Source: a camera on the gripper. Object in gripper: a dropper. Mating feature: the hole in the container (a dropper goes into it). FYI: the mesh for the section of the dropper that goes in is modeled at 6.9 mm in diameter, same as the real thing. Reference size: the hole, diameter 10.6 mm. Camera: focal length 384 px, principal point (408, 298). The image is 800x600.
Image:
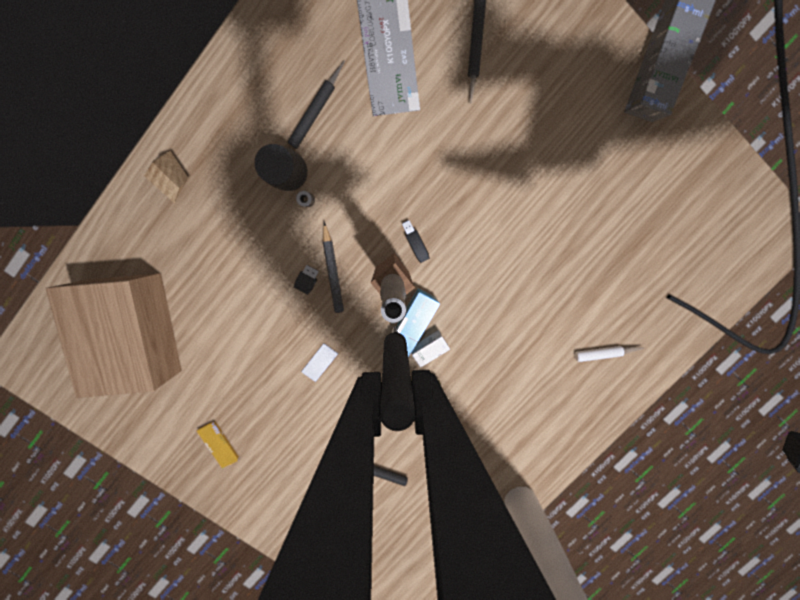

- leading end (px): (394, 327)
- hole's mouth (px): (393, 310)
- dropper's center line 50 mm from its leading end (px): (395, 362)
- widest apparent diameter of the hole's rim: 18 px
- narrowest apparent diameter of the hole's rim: 17 px
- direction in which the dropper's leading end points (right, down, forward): [-0.04, -0.24, 0.97]
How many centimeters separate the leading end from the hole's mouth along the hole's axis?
Unclear when looking along the axis: probably 0.90 to 3.30 cm. A look from the side would help.
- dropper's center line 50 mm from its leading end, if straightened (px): (395, 359)
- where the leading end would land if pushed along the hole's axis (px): (394, 319)
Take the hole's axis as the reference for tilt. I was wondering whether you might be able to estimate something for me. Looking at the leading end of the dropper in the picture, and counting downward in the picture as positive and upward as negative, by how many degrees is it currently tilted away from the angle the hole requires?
-2°
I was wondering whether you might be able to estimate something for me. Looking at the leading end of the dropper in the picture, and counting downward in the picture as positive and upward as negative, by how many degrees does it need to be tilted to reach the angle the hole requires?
+2°
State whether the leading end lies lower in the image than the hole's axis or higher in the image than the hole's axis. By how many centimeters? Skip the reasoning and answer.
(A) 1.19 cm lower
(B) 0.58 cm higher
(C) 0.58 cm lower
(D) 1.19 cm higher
C
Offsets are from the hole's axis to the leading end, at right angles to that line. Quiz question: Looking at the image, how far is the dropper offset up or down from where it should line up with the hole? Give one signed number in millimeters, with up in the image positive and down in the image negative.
-5.8 mm
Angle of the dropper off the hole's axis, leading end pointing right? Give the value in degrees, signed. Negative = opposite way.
0
